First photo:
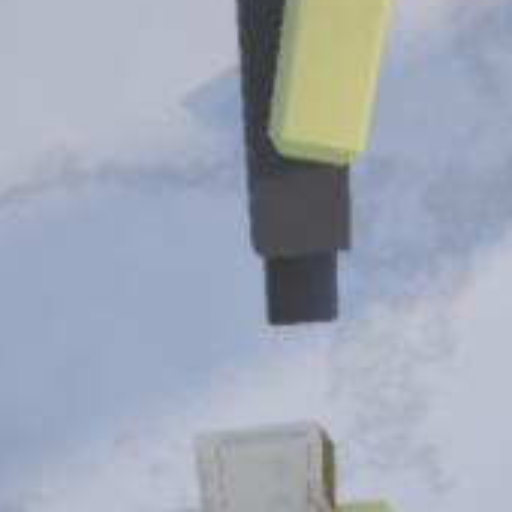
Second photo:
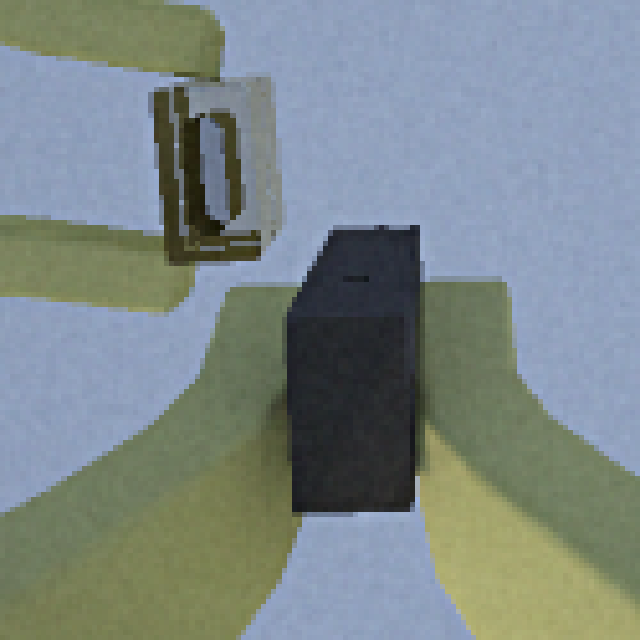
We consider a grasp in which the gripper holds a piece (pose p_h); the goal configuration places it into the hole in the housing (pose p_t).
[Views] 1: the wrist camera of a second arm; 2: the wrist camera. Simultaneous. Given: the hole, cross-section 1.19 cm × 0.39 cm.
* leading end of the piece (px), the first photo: [303, 321]
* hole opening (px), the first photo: [262, 437]
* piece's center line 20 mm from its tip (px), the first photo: [297, 175]
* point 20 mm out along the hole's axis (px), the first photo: [253, 285]
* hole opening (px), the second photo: [206, 176]
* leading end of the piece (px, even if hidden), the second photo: [383, 279]
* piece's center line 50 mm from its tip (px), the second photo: [349, 415]
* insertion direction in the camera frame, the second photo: [-0.05, -0.19, 0.98]
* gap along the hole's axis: 10.1 mm
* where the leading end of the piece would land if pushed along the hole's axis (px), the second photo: [388, 262]
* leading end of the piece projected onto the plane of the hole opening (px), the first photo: [305, 388]

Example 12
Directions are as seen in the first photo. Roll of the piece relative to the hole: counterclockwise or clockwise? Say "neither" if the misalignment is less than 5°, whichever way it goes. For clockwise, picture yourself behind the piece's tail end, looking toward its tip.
neither

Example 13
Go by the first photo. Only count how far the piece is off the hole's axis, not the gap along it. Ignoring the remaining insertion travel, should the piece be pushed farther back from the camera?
No.

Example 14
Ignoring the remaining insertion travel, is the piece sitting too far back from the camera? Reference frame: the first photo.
Yes.

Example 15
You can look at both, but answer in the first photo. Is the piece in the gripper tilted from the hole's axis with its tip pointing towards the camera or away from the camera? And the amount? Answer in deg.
0°

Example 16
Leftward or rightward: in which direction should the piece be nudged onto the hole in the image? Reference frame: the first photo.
Leftward

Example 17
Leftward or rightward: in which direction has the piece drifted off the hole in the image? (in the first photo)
Rightward

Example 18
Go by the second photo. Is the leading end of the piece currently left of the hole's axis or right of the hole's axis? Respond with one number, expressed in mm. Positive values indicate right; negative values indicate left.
17.7

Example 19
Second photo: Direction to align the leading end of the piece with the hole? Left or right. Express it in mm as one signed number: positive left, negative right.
17.7

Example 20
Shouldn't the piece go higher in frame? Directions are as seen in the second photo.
Yes

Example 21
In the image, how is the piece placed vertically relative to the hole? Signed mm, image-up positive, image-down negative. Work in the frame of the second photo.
-8.7 mm
